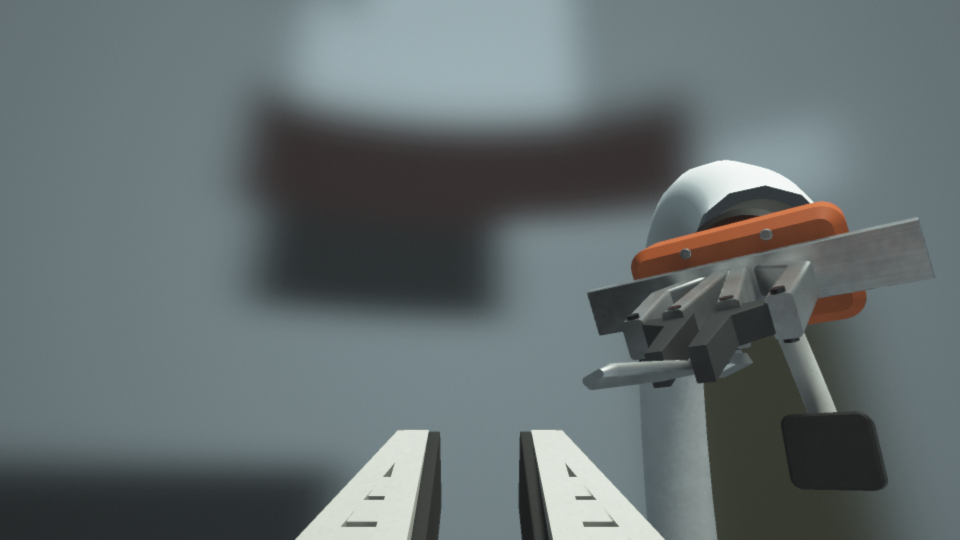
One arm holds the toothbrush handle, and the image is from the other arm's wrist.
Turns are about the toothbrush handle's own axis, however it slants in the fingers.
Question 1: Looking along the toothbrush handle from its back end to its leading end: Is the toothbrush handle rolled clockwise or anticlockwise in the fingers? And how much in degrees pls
Clockwise, 20.0°
